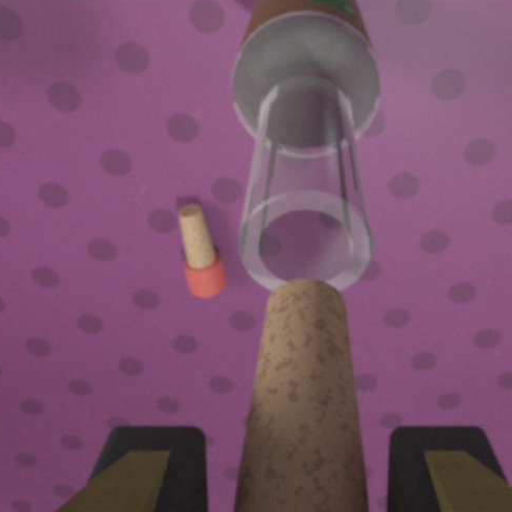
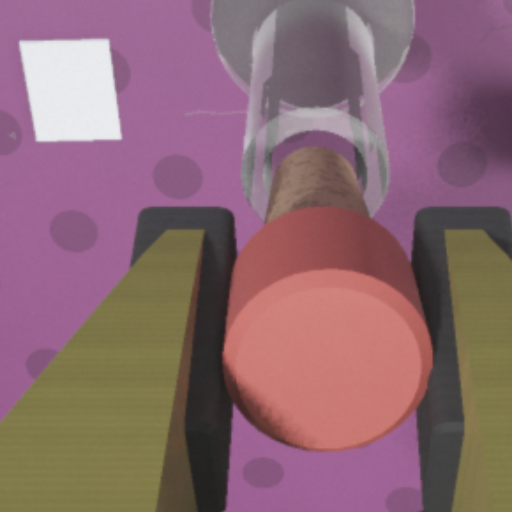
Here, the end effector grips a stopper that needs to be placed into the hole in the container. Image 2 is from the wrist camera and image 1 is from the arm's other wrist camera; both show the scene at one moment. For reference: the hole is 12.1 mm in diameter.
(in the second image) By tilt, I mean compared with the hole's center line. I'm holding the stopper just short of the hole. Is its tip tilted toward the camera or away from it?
Away from the camera.

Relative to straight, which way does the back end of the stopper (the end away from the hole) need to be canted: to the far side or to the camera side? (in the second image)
Far side

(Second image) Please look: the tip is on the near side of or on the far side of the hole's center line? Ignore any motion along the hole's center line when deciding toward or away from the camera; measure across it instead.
near side

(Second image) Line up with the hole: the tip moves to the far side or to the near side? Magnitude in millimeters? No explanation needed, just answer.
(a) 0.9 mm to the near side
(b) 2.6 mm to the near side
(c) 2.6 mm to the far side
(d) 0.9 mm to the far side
c

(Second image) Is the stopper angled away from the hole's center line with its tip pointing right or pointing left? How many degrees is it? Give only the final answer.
1° left

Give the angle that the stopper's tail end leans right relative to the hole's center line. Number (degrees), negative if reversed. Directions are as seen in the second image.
1
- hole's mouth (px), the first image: (305, 248)
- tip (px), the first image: (306, 305)
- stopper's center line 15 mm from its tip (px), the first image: (303, 431)
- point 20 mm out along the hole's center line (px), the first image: (305, 380)
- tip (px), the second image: (314, 186)
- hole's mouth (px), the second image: (315, 178)
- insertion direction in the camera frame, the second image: [-0.01, -0.54, 0.84]
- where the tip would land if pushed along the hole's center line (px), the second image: (314, 157)
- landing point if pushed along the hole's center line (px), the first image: (306, 265)
